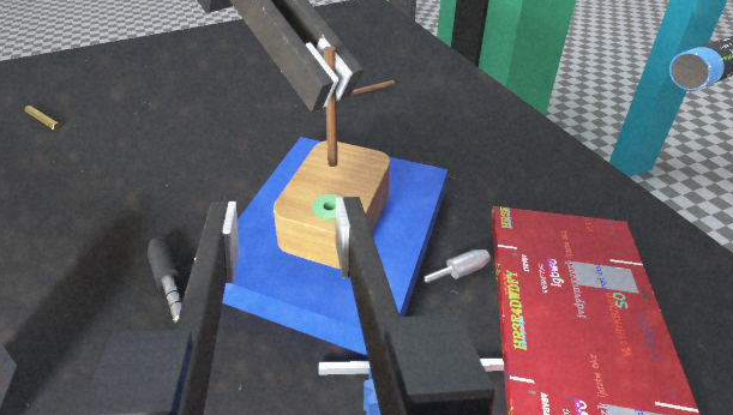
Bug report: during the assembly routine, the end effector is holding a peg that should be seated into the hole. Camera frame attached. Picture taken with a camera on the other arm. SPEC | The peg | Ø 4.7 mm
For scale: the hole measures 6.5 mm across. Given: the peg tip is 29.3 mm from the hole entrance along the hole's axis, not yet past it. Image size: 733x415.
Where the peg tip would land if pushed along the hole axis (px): [334, 208]
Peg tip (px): [332, 163]
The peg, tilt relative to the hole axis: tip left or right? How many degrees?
0.0°
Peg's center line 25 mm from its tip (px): [331, 120]
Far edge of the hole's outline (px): [329, 201]
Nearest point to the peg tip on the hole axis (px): [327, 161]
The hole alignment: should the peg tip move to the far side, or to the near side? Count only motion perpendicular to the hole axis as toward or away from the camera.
Far side
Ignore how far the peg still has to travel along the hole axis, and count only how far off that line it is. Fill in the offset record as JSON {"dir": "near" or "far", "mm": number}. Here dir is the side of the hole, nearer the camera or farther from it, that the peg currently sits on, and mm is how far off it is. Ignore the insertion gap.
{"dir": "near", "mm": 2}
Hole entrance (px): [329, 206]
